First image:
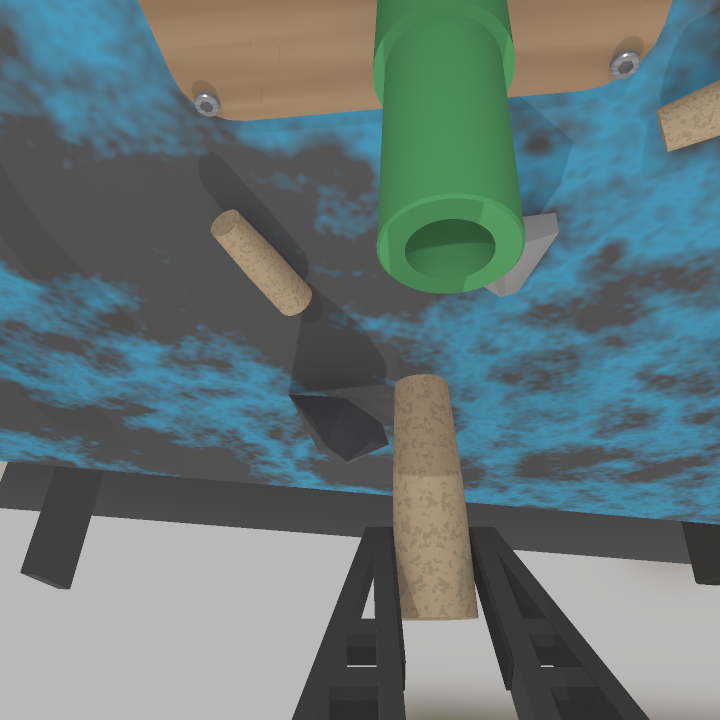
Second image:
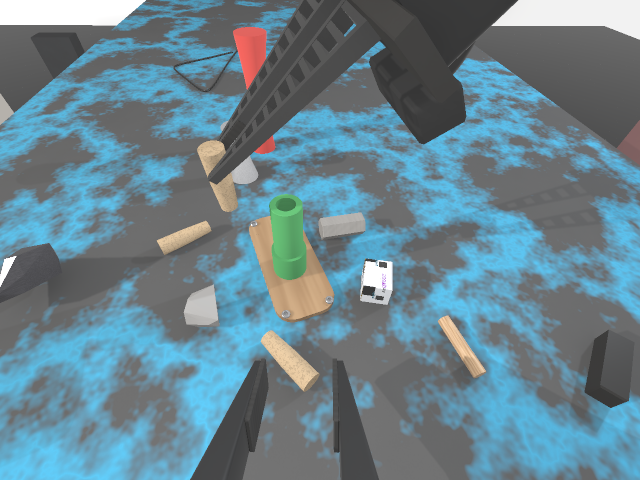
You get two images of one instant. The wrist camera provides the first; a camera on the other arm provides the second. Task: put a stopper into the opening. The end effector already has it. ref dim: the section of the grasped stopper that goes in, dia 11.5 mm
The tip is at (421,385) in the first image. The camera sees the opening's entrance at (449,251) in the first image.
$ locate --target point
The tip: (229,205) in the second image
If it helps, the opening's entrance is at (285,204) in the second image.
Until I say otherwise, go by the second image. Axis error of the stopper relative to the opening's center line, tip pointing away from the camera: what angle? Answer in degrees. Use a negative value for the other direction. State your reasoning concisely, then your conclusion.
If it were straight, the stopper would be seen about 50° from end-on
It's seen about 47° from end-on
Its tail end leans 50 - 47 = 3° closer to the camera, so its tip points farther from the camera
Answer: 3
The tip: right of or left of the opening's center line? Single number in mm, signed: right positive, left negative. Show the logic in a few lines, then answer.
Tip at (229,205), opening at (285,204)
Gap along the axis ≈ 3.9 mm
Pushed straight in, it lands at (231,210)
Its miss has a component of 55.2 px left
Scale that way ≈ 1.77 px/mm
Offset = 55.2 / 1.77 = 31.2 mm
Answer: -31.2
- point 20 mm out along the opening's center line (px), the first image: (454,384)
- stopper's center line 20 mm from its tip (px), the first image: (428,498)
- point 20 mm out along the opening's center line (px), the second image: (283,176)
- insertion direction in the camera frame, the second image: [-0.03, 0.68, 0.74]
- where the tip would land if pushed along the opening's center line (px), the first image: (421,366)
